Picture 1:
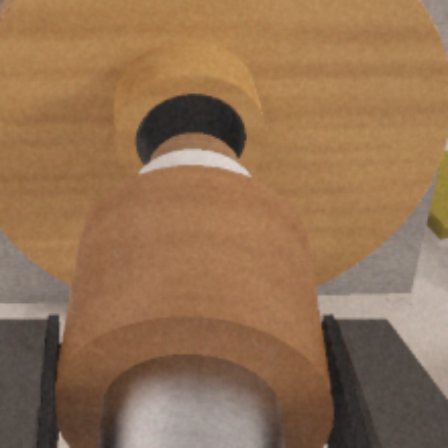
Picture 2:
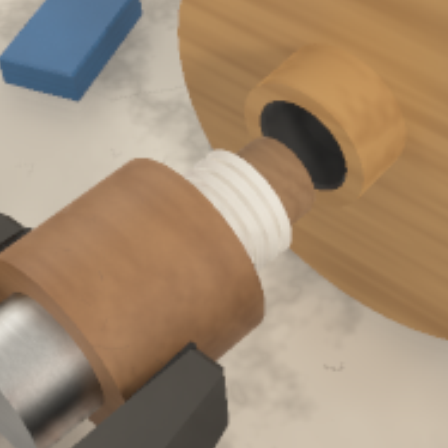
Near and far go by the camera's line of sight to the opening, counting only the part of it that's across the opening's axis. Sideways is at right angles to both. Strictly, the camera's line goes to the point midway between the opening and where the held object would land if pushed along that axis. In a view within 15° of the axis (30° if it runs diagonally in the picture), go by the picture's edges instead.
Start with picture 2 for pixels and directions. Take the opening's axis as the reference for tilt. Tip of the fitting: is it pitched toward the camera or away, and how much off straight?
Toward, 3°
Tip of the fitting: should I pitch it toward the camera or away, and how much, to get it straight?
Away, 3°
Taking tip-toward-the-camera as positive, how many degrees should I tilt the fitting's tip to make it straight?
-3 degrees
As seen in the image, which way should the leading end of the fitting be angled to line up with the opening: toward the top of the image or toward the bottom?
top
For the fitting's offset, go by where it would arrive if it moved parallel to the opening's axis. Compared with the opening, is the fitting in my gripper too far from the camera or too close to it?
It's too far from the camera.
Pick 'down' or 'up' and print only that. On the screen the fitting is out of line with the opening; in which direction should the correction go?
up
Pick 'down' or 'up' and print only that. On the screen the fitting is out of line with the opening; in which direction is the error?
down
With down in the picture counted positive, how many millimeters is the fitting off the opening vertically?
1.1 mm
